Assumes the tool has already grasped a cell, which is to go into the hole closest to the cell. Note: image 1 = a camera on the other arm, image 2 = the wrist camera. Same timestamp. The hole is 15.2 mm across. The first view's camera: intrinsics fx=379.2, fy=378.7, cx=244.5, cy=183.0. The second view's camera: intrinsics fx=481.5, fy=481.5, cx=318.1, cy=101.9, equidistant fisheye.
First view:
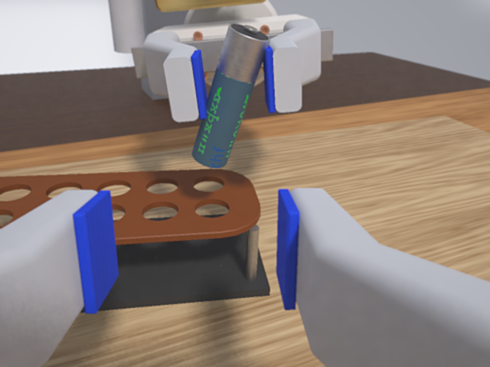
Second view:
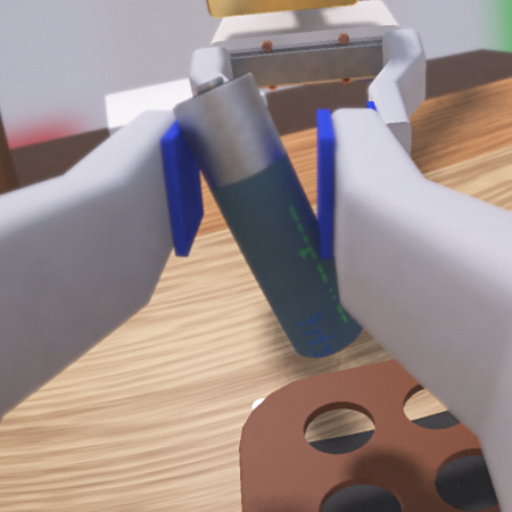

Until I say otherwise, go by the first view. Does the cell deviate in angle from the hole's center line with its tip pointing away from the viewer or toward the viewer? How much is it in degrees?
7° away

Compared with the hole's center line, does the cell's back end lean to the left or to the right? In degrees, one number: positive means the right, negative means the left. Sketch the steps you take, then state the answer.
Tip at [209, 158]
50 mm back along its center line: [250, 31]
If it were straight, that would be at [207, 21]
The difference has a component of 41.8 px to the right
At about 3.06 px/mm, that's 41.8 / 3.06 = 13.7 mm
Its back end leans asin(13.7 / 50) = 16° that way, so its tip points to the left
Answer: 16

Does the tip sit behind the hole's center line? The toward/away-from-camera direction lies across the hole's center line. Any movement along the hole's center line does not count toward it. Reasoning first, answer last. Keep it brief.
The first view: tip at [209, 158], hole at [212, 208]
The second view: tip at [329, 334], hole at [339, 426]
Let g be the gap along the axis, d the offset away from the first view's camera, and s the offset to the right in the first view
s ≈ -0.9 mm
In the first view it looks 19.5 mm out along the axis: 0.84 g + 0.54 d = 19.5
In the second view it looks 18.0 mm out along the axis: 0.62 g - 0.79 d + 0.01 s = 18.0
Solving: g = 25.2 mm, d = -3.0 mm
Answer: No
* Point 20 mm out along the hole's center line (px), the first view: [211, 166]
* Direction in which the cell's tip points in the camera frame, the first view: [-0.31, 0.79, 0.53]
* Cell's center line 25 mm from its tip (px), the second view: [273, 223]
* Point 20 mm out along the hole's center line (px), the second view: [329, 364]
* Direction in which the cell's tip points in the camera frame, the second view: [0.39, 0.91, 0.12]
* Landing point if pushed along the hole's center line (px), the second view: [341, 415]
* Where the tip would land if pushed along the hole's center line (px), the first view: [209, 211]
